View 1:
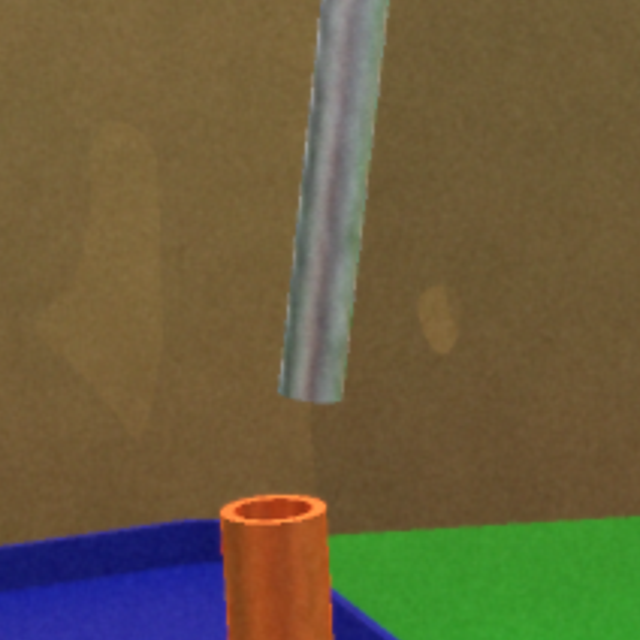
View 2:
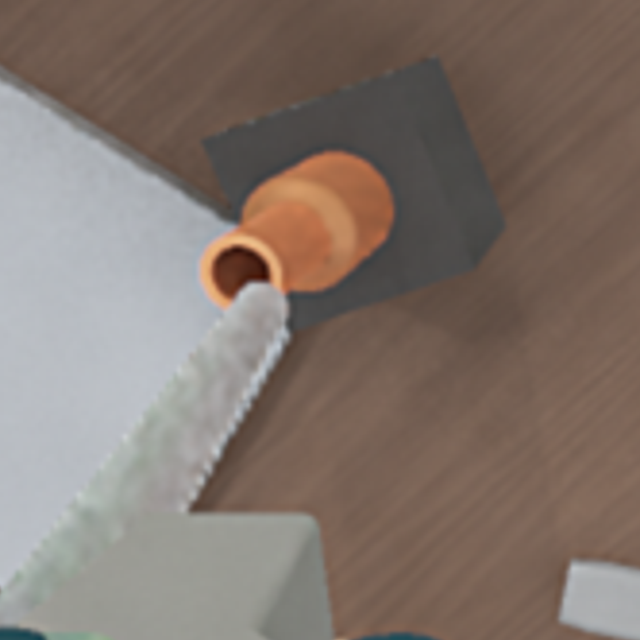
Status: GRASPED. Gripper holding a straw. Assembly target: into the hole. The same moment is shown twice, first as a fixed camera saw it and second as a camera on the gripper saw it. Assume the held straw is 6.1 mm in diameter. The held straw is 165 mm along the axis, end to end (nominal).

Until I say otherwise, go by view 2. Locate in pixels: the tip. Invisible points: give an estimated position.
[262, 307]
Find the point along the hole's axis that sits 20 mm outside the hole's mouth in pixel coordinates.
[202, 302]
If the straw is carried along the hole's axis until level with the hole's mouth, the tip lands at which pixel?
[282, 291]
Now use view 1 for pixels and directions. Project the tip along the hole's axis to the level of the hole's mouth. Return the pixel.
[316, 516]
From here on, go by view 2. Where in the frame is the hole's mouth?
[241, 274]
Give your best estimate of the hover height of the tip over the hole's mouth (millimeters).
12
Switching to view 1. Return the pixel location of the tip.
[310, 395]
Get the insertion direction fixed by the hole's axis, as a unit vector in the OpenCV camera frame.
[0.06, 0.96, 0.27]
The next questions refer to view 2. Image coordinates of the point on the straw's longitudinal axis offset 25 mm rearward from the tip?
[245, 332]
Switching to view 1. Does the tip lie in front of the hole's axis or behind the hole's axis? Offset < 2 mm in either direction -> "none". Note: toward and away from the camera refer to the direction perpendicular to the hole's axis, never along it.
in front
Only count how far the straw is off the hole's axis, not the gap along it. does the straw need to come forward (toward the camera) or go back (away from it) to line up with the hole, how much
back, 3 mm
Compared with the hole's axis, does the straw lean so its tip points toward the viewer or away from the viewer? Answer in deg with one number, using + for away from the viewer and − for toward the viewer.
-1
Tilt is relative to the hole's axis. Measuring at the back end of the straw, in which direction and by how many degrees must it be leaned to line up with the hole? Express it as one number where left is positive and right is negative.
+9°
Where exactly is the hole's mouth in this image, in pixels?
[273, 509]
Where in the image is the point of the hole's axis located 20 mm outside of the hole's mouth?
[261, 304]
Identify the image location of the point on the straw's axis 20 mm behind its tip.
[334, 182]
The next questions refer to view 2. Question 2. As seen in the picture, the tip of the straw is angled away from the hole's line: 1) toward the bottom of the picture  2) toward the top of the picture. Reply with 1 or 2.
1
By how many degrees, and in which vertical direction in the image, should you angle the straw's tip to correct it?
4° up
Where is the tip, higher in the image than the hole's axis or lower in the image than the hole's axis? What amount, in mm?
2 mm lower
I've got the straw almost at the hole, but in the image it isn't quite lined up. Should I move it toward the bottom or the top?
top
